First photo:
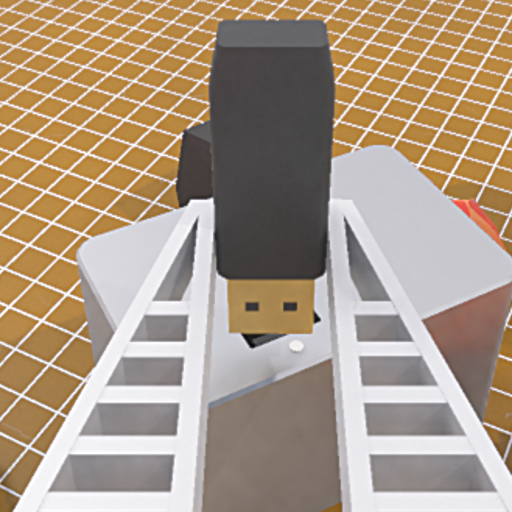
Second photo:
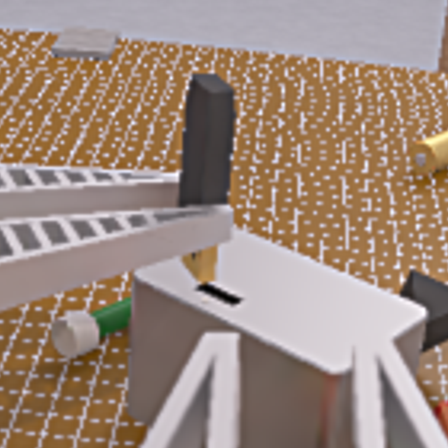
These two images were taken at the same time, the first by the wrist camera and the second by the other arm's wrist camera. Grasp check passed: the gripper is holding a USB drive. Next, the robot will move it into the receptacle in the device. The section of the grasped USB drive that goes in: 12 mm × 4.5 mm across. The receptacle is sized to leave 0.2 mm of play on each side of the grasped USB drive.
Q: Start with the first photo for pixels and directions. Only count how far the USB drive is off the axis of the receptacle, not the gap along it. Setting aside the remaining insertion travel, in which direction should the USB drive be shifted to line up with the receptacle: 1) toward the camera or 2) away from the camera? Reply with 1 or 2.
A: 2
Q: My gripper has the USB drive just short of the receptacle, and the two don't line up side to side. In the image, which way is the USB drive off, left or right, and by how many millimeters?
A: Left, 1 mm
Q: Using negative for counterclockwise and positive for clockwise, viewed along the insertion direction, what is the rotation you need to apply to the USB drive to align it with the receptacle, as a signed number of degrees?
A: -28°
